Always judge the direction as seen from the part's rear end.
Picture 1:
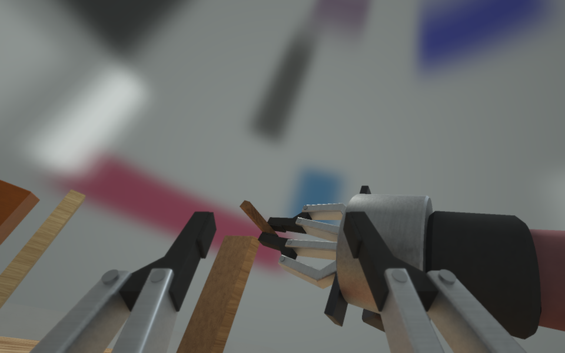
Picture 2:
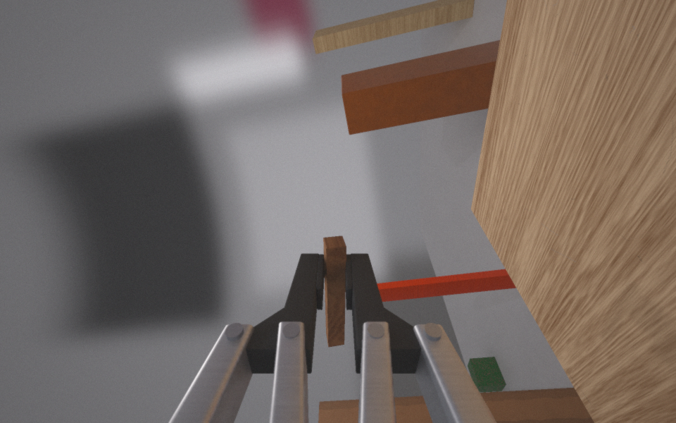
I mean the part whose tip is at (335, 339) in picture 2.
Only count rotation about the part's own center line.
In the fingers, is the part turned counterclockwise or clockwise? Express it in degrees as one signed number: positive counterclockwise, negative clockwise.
10.3

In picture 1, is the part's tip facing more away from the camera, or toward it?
toward
